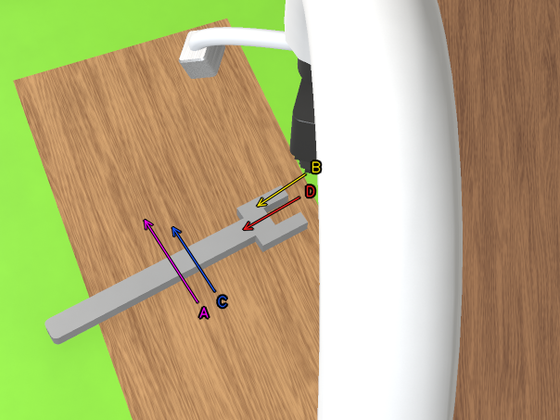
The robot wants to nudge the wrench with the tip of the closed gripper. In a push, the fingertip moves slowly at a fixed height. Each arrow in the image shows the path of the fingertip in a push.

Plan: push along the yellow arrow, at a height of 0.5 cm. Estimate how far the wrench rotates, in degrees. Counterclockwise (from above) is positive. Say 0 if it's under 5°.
0
